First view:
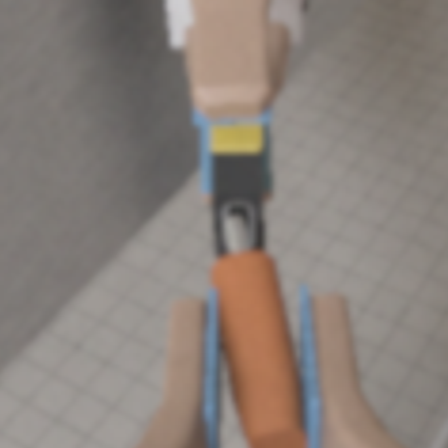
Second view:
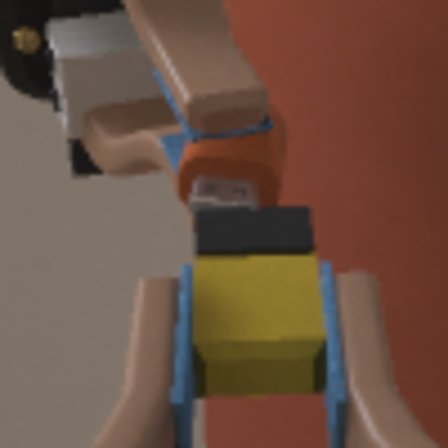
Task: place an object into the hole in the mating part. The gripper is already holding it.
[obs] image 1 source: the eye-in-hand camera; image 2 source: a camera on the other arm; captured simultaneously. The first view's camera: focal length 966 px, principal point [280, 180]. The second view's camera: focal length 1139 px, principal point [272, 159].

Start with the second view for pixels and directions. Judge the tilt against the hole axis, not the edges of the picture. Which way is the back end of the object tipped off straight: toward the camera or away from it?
The back end is tipped away from the camera.
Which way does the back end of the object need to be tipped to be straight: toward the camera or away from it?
The back end needs to be tipped toward the camera.
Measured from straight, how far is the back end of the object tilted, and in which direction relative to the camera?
8.2°, away from the camera
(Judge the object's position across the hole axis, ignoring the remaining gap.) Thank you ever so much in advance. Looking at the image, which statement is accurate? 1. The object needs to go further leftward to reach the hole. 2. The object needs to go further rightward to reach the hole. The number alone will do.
2
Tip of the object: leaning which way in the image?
Left
